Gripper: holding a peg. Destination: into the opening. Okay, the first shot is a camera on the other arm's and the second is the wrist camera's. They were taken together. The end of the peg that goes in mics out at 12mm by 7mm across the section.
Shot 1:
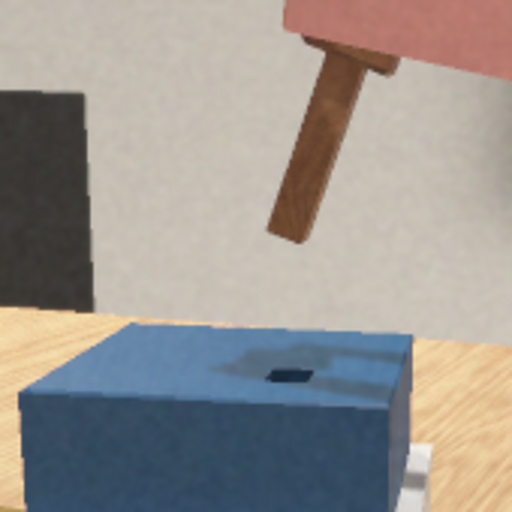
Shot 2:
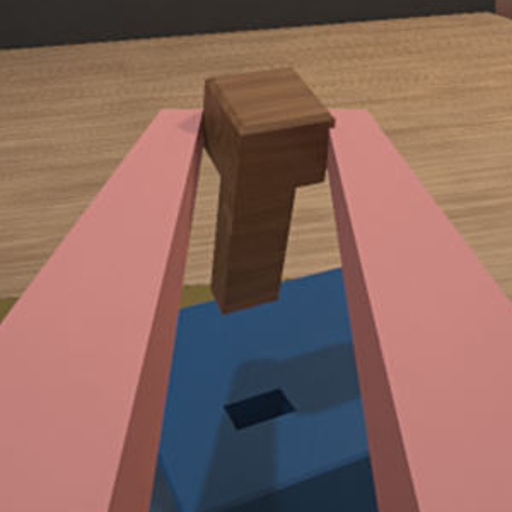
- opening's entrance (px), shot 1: [289, 375]
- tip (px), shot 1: [287, 236]
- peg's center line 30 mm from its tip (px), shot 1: [341, 79]
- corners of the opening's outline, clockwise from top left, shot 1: [273, 368], [315, 370], [307, 383], [263, 381]
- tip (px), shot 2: [244, 296]
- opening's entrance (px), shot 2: [259, 408]
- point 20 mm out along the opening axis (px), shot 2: [254, 325]
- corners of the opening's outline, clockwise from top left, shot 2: [222, 406], [279, 387], [296, 410], [236, 430]
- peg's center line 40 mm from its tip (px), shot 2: [264, 136]
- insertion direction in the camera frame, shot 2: [0.04, 0.96, 0.26]
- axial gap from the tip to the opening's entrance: 27.1 mm
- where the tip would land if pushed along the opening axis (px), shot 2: [250, 410]
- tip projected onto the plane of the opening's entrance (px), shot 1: [287, 377]
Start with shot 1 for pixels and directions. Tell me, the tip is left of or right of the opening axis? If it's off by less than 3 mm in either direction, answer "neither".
neither
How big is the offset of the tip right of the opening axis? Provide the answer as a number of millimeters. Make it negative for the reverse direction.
-0.5
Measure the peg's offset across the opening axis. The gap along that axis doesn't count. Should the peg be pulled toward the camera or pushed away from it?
pushed
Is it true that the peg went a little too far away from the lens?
No
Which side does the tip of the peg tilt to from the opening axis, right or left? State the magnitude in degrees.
left, 19°
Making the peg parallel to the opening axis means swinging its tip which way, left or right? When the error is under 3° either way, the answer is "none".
right
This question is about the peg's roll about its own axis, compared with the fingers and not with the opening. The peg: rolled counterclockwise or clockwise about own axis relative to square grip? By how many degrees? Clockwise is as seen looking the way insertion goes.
counterclockwise, 23°
